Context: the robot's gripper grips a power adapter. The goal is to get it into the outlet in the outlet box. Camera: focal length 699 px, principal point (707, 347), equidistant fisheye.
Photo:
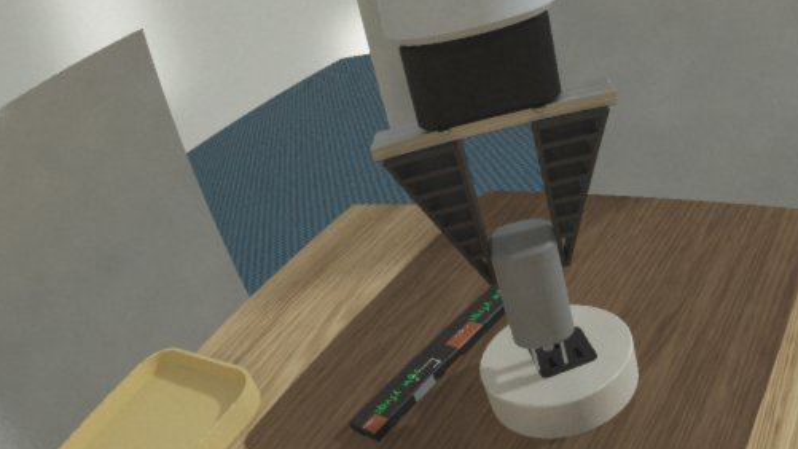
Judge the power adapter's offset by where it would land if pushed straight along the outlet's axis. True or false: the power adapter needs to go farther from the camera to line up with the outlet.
True
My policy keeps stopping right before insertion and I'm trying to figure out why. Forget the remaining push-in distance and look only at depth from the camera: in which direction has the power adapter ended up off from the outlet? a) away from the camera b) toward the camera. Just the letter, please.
b
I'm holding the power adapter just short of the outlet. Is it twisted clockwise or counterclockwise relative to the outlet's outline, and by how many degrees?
Clockwise, 10 degrees.
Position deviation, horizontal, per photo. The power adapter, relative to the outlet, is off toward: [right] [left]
Left
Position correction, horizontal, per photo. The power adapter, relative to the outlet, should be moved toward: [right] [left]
Right
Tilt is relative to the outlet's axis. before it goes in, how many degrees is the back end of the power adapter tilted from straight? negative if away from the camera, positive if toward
-2°
